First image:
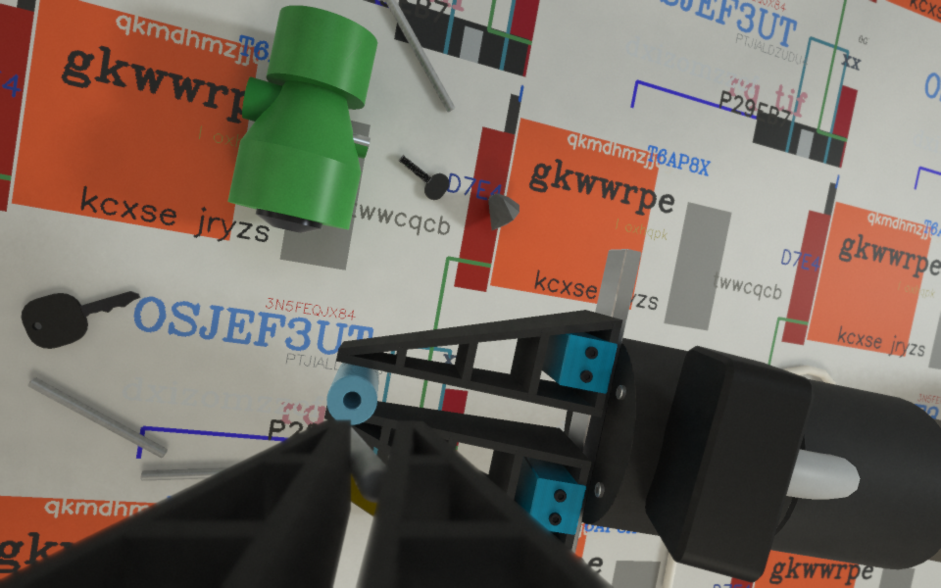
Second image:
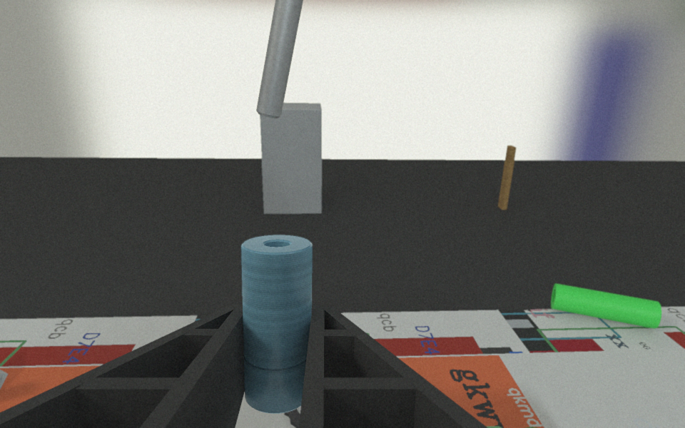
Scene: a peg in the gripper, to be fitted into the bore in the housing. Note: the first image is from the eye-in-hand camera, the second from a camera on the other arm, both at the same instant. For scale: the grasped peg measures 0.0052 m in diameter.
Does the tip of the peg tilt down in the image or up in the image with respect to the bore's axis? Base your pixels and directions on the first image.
down
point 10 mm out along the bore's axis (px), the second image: [276, 198]
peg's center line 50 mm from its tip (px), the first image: [361, 461]
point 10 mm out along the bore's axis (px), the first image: [350, 408]
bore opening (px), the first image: [352, 400]

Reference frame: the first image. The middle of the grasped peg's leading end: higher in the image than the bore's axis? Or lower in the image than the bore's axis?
lower

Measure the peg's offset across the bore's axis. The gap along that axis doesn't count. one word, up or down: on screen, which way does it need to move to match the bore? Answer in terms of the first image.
up
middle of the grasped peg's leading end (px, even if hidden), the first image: [342, 432]
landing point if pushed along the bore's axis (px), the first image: [348, 405]
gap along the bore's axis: 27.1 mm
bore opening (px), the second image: [277, 243]
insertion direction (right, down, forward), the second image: [-0.02, 0.98, 0.19]
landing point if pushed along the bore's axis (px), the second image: [269, 242]
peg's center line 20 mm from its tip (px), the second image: [286, 14]

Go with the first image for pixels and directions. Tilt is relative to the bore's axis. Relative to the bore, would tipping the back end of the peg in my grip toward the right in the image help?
No

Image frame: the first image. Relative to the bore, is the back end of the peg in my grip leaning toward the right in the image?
Yes
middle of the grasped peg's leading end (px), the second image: [268, 116]
